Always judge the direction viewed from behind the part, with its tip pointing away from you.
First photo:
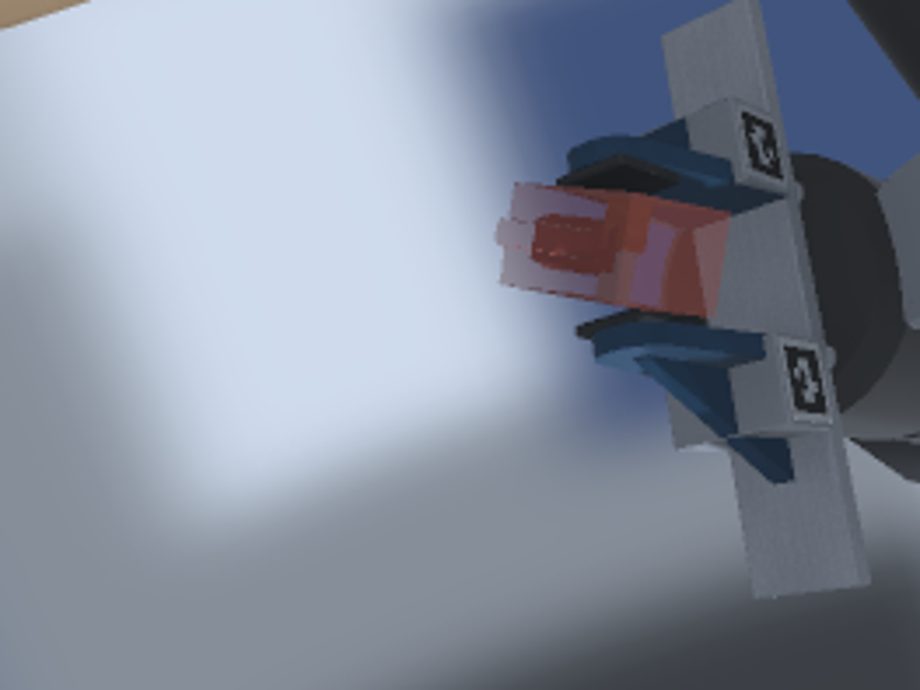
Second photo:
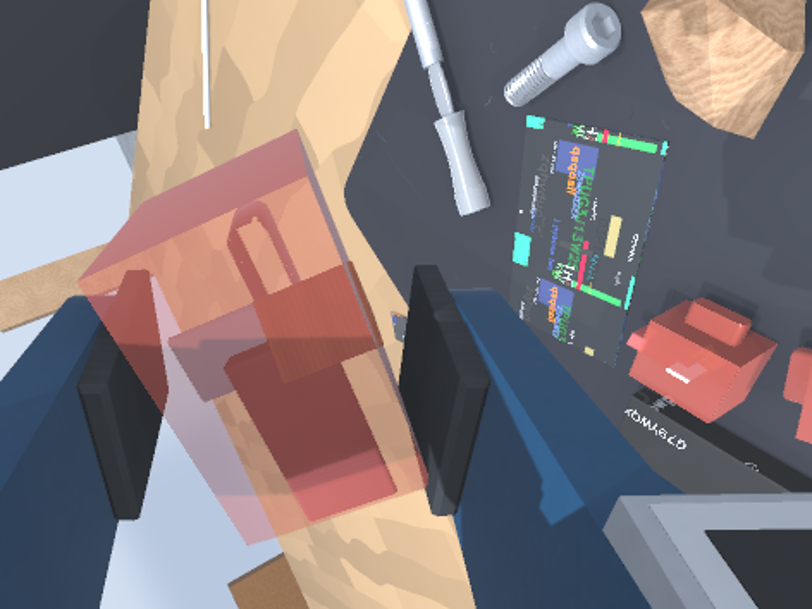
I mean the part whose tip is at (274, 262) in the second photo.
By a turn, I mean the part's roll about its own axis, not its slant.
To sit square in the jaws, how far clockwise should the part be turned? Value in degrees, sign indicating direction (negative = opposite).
23.0
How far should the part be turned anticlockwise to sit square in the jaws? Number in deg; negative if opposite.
-23.0
